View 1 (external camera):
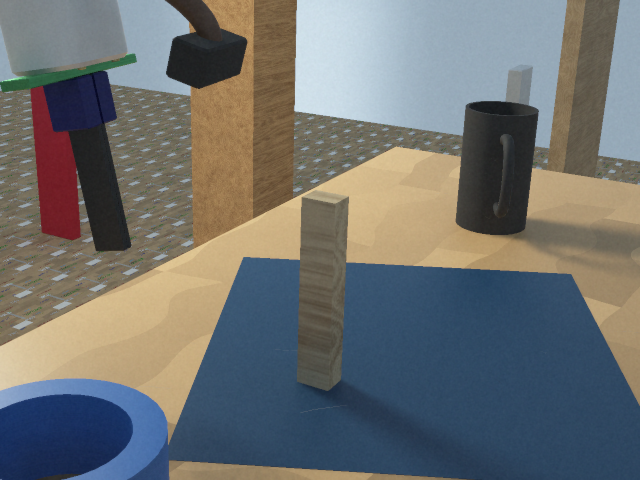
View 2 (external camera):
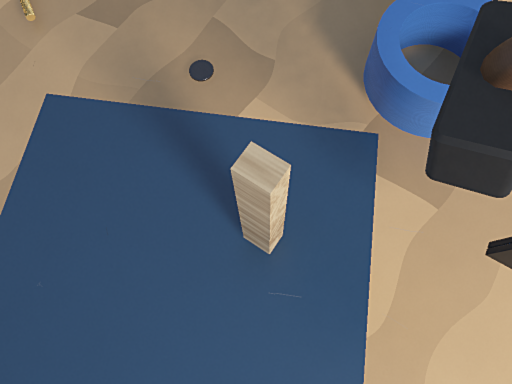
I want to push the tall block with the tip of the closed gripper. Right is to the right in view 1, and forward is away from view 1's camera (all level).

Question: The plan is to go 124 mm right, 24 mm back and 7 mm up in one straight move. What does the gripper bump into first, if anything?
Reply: The tall block
